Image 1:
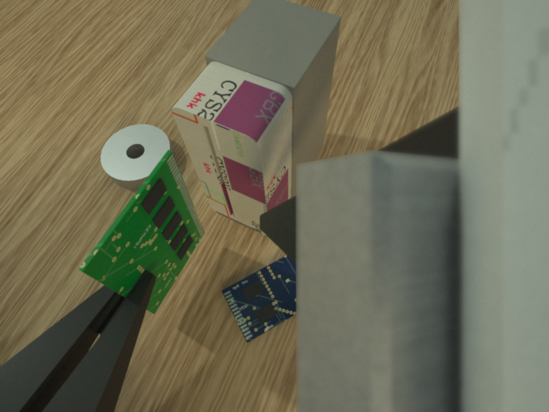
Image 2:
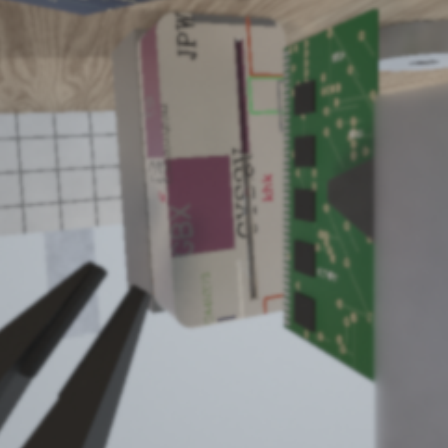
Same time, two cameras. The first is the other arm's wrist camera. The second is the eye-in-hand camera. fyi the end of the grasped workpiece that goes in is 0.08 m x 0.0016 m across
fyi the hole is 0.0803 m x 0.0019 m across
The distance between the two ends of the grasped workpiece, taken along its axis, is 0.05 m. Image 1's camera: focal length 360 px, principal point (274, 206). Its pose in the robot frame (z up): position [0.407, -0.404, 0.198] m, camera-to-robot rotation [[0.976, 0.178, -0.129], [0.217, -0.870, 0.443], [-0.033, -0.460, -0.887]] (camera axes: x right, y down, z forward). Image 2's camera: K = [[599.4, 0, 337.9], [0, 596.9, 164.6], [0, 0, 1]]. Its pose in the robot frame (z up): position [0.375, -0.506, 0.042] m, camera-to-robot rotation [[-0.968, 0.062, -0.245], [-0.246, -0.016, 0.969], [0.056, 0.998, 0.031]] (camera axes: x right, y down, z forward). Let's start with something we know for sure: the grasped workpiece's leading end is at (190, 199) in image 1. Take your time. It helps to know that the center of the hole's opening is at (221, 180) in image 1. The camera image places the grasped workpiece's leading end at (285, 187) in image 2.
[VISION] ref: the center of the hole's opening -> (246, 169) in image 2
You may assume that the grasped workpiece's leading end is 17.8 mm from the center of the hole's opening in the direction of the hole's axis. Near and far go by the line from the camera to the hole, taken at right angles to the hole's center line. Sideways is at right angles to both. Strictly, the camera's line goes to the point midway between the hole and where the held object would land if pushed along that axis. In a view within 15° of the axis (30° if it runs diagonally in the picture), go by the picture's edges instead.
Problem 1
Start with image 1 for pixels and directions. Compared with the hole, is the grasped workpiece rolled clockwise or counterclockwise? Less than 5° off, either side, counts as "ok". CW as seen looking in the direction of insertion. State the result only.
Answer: ok
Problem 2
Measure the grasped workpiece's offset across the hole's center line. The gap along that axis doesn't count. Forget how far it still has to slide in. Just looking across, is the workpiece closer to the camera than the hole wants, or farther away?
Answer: closer
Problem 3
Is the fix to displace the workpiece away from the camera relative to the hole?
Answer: Yes
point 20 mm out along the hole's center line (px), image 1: (199, 213)
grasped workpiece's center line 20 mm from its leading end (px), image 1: (166, 236)
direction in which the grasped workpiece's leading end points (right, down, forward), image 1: [0.44, -0.80, 0.40]
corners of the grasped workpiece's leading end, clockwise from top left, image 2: (283, 54), (288, 55), (288, 320), (283, 320)
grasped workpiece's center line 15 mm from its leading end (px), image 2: (307, 189)
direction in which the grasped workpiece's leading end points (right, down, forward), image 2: [-0.47, 0.00, 0.88]
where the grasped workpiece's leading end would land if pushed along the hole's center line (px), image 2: (262, 185)
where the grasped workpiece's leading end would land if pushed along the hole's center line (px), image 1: (211, 170)
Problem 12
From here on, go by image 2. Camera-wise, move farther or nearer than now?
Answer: Nearer
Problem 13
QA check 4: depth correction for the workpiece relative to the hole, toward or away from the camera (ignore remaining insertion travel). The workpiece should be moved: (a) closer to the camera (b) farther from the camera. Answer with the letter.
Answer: a
